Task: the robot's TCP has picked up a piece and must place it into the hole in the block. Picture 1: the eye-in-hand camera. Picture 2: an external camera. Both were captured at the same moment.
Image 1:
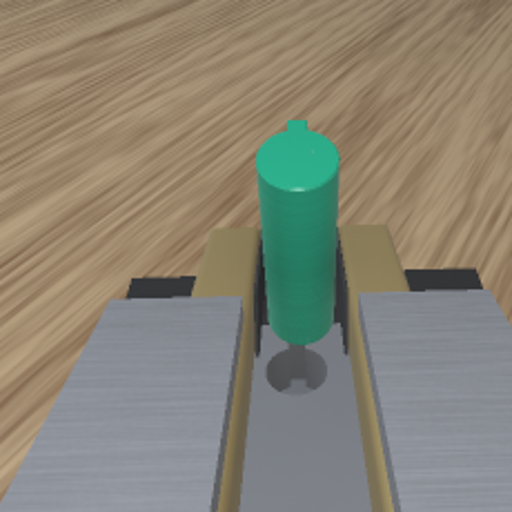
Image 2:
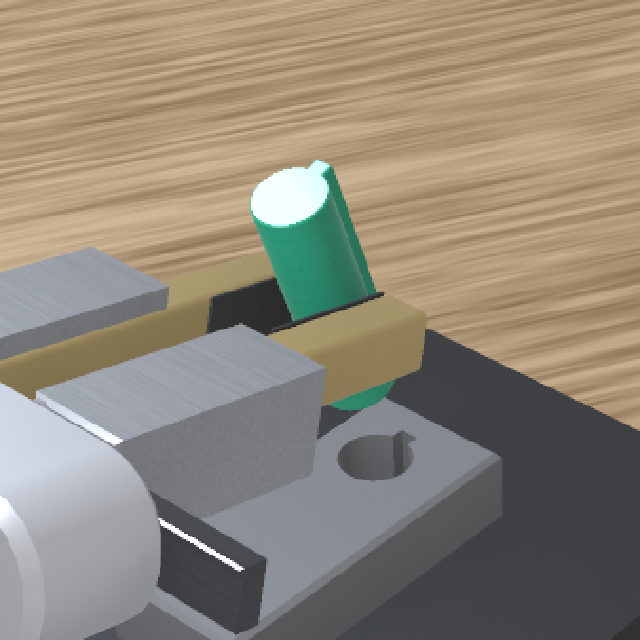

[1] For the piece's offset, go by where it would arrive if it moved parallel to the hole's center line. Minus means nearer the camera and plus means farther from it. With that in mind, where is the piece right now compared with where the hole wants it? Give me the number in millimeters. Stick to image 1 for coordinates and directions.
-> -5.8 mm

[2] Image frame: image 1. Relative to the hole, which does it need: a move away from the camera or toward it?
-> away

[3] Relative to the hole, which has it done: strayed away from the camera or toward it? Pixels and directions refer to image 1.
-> toward

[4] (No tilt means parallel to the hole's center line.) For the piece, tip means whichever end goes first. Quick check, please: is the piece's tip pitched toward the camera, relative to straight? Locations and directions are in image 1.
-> No

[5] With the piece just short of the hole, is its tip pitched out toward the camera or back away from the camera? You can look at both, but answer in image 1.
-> Back away from the camera

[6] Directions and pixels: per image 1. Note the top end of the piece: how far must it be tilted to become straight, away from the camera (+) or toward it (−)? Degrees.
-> 18°

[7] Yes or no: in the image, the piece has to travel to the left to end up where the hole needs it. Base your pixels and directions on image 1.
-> Yes
